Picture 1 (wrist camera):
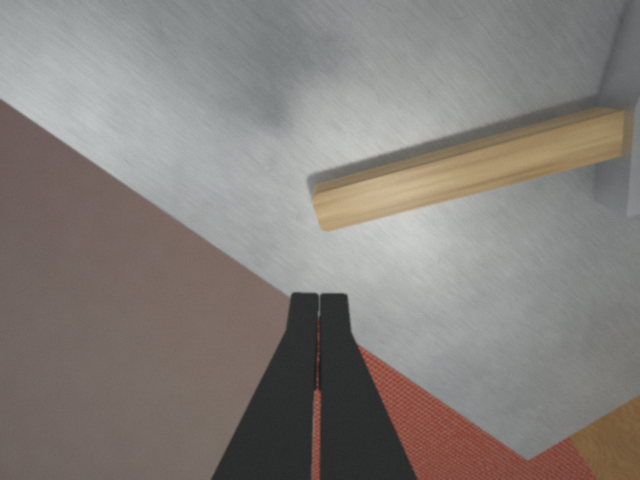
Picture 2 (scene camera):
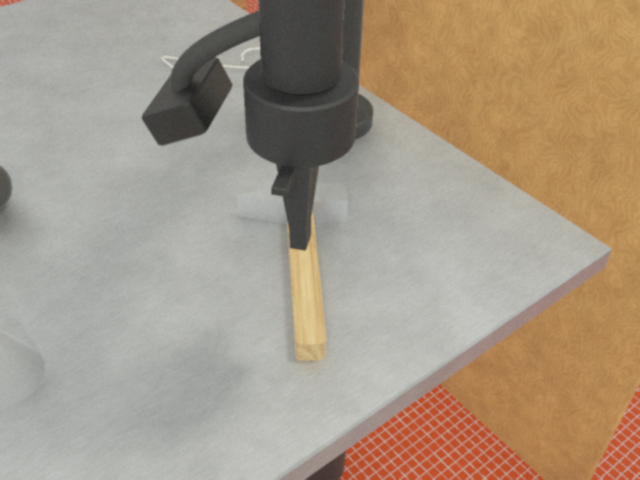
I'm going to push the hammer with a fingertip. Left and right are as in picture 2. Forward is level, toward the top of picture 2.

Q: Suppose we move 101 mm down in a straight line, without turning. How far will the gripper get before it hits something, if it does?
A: All the way
